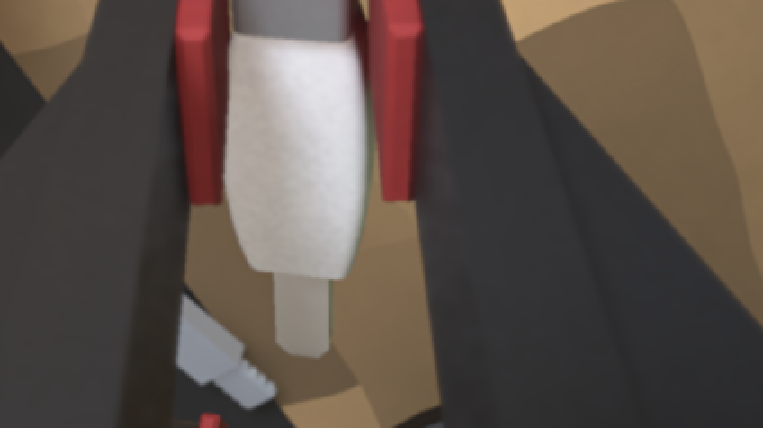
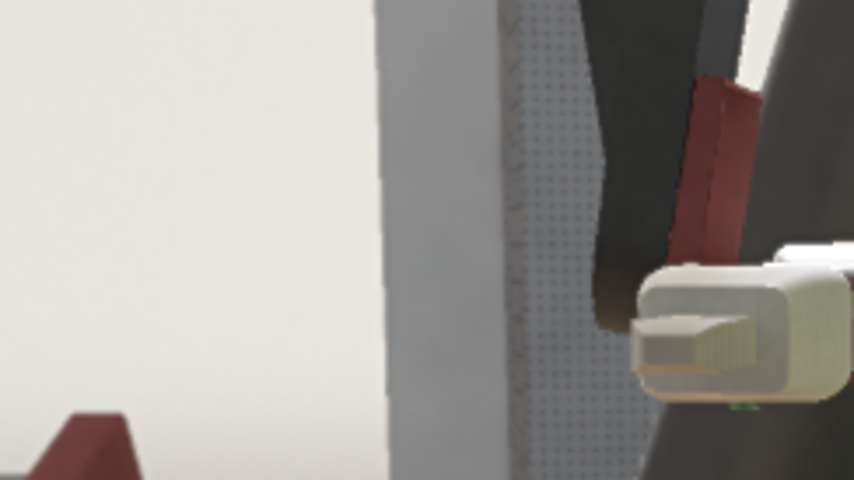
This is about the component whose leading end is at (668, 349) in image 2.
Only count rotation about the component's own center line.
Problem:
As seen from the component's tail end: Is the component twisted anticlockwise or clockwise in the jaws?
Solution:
clockwise

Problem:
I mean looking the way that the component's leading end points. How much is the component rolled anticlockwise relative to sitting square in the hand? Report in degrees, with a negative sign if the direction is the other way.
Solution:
-10

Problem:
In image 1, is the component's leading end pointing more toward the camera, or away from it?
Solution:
away

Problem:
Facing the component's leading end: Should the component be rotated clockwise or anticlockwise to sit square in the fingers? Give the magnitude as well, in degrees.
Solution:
clockwise, 10 degrees
